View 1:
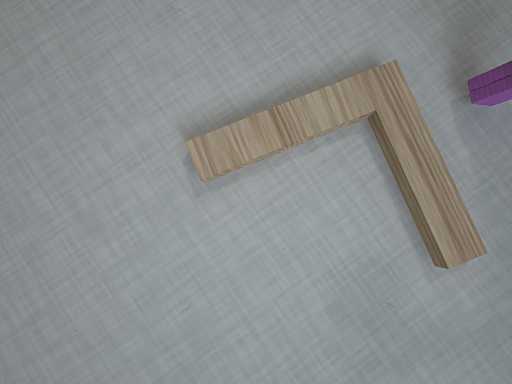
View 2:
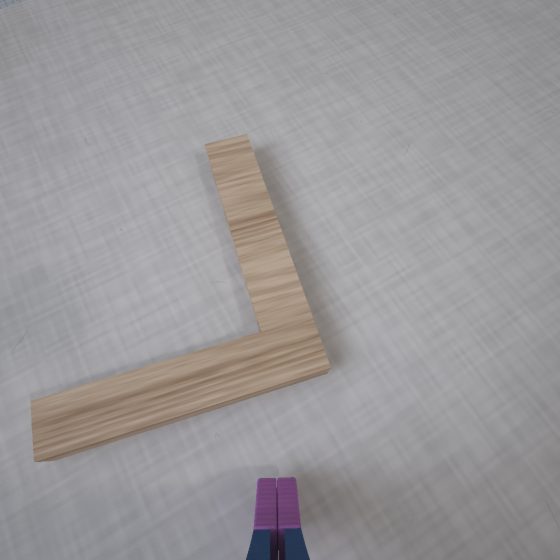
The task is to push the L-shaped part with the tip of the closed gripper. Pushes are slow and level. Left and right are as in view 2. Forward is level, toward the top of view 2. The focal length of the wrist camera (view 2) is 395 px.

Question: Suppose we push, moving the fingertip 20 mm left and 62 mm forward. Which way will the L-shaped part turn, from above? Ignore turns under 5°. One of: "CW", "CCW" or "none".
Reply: none

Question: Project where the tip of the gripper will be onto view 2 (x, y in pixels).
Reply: (230, 338)

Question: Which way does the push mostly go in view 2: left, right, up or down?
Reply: up

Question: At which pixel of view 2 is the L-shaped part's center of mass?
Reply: (221, 305)
